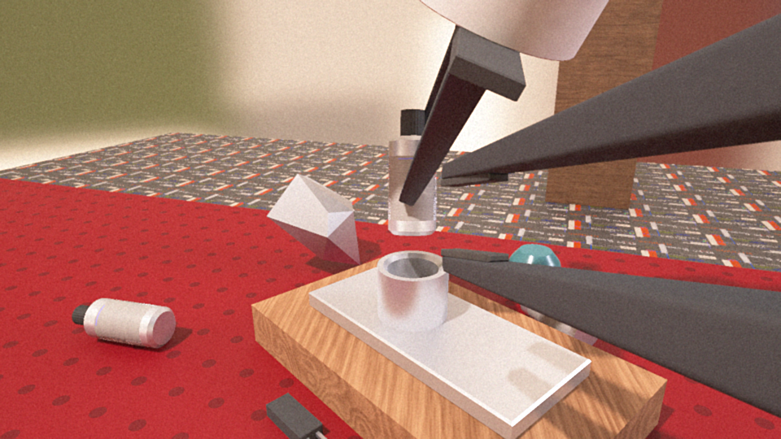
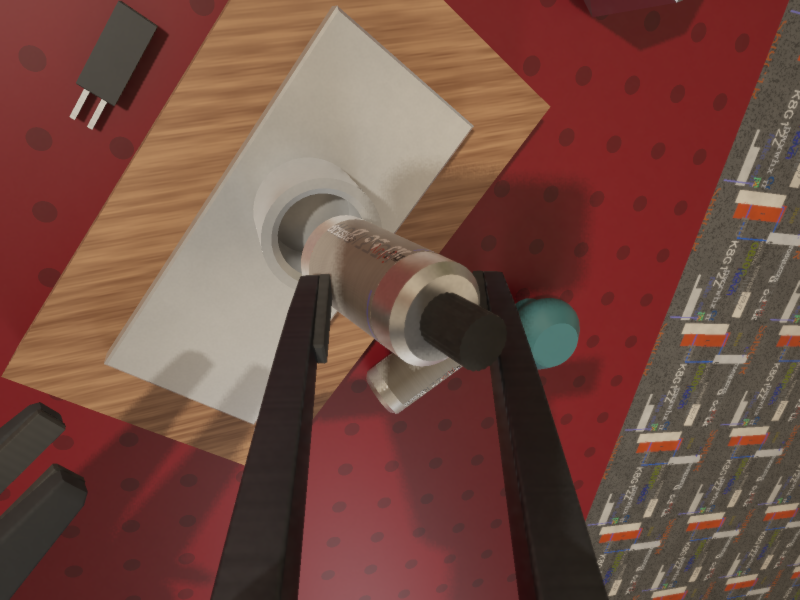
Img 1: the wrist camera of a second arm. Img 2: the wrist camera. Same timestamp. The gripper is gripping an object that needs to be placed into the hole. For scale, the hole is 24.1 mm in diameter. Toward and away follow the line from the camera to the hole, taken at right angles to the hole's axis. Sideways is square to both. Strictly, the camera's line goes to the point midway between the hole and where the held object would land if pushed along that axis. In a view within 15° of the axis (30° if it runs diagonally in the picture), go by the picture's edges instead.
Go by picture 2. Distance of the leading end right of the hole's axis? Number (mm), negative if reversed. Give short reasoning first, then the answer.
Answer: Leading end at (338, 256), hole at (323, 238)
Gap along the axis ≈ 15.1 mm
Pushed straight in, it lands at (326, 236)
Its miss has a component of 3.9 px right
Scale that way ≈ 3.69 px/mm
Offset = 3.9 / 3.69 = 1.1 mm
Final answer: 1.1
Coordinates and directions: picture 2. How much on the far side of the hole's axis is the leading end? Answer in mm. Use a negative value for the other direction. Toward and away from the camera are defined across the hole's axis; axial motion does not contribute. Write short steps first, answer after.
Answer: Picture 2: leading end at (338, 256), hole at (323, 238)
Picture 1: leading end at (412, 233), hole at (412, 264)
Let g be the gap along the axis, d the offset away from picture 2's camera, and s the offset to the right in picture 2
s ≈ 1.0 mm
In picture 2 it looks 5.5 mm out along the axis: 0.37 g + 0.93 d - 0.01 s = 5.5
In picture 1 it looks 14.1 mm out along the axis: 0.91 g + 0.12 d + 0.4 s = 14.1
Solving: g = 15.1 mm, d = -0.1 mm
Final answer: -0.1
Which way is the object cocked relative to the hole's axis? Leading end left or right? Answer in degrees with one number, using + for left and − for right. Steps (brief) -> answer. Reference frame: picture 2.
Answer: Leading end at (338, 256)
50 mm back along its center line: (464, 331)
If it were straight, that would be at (396, 357)
The difference has a component of 73.3 px right
At about 5.58 px/mm, that's 73.3 / 5.58 = 13.1 mm
Its tail end leans asin(13.1 / 50) = 15° that way, so its leading end points left
Final answer: 15
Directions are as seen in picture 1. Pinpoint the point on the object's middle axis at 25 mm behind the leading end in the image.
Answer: (412, 178)
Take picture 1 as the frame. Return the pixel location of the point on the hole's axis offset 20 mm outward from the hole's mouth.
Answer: (413, 224)
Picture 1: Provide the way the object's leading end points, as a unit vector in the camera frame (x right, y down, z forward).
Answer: [0.00, 1.00, 0.06]
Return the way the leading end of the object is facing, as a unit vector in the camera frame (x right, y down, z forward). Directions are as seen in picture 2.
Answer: [-0.54, -0.34, 0.77]
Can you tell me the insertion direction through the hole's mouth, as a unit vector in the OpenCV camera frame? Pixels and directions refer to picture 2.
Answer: [-0.29, -0.43, 0.85]
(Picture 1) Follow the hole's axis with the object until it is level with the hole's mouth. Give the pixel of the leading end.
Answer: (412, 263)
